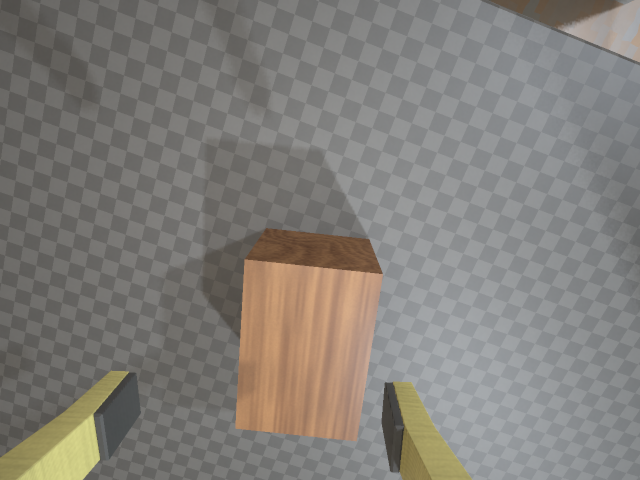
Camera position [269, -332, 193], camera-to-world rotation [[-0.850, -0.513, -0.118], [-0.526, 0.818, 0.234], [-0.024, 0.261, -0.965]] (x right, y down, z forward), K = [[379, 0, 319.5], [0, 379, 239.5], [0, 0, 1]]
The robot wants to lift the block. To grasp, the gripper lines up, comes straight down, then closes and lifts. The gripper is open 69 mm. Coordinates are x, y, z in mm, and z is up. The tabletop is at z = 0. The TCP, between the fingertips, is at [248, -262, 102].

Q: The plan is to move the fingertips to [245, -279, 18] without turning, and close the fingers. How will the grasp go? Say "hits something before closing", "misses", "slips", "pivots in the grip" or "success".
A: success

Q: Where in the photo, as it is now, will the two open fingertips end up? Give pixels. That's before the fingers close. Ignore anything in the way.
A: [242, 257] and [383, 262]

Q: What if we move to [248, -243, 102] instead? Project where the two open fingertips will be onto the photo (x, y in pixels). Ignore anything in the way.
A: [113, 438] and [346, 447]
